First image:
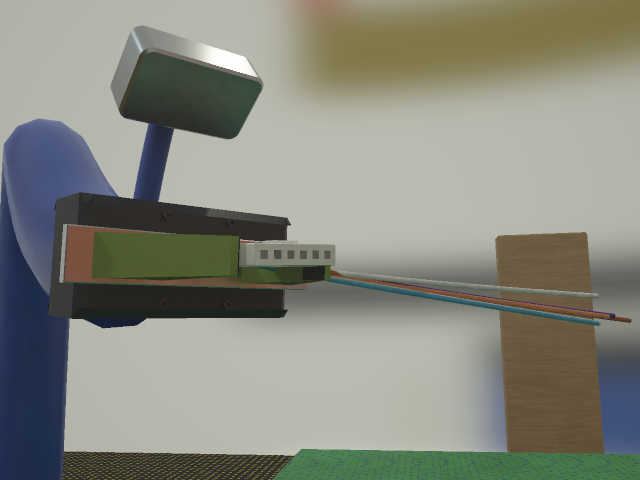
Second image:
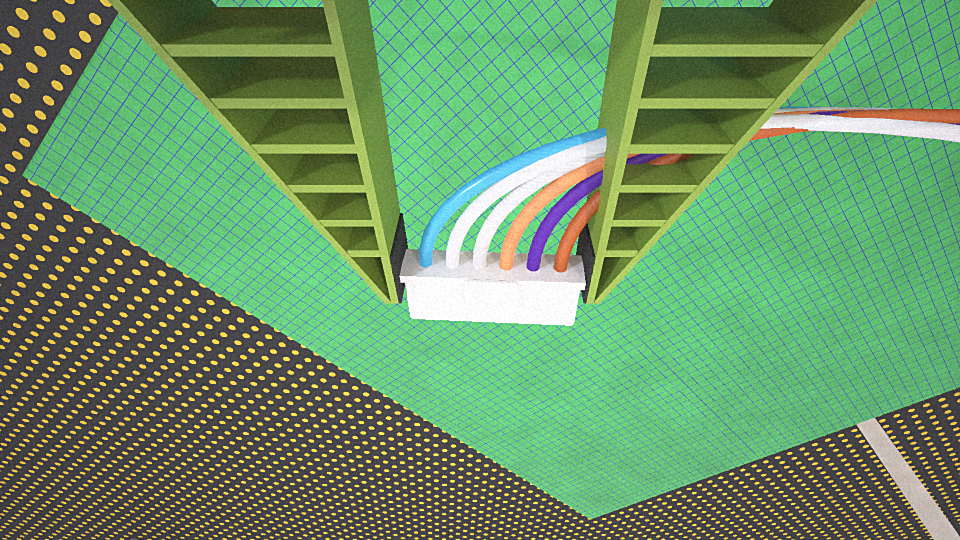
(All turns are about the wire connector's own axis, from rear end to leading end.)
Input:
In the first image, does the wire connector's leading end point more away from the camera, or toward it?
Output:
toward
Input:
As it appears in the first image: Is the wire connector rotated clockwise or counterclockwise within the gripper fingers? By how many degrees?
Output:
counterclockwise, 3°
